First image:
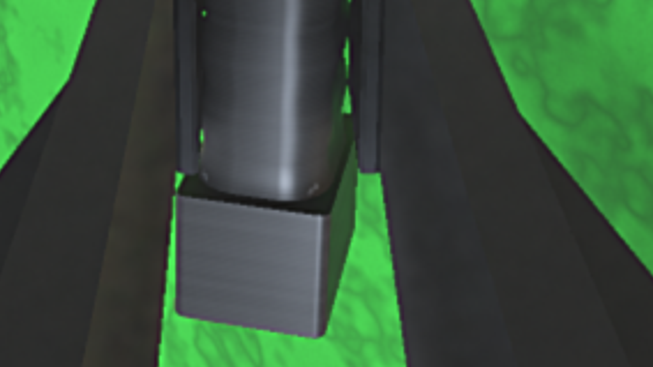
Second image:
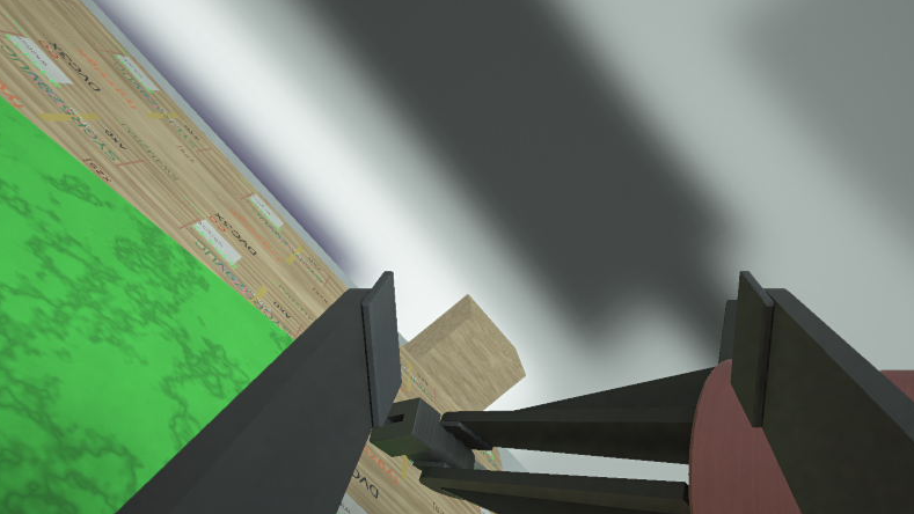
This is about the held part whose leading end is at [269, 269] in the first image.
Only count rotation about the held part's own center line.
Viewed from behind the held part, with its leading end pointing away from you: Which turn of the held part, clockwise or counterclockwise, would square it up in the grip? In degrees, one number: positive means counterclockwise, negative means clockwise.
12.6
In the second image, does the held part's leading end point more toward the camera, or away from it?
Toward
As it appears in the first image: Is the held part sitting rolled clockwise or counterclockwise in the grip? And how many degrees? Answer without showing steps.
12.6° clockwise
